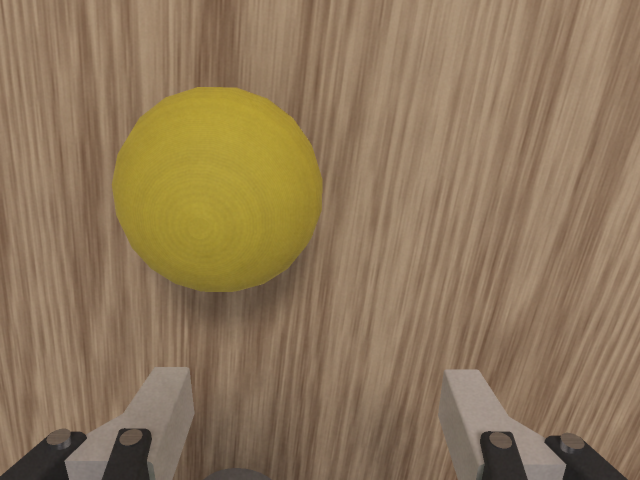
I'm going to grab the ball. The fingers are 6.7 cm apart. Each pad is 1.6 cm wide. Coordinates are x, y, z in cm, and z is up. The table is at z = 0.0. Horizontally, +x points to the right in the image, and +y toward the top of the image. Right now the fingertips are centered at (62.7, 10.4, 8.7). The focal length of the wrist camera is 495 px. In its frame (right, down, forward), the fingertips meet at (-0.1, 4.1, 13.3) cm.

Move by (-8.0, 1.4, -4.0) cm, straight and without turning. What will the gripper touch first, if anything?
The ball
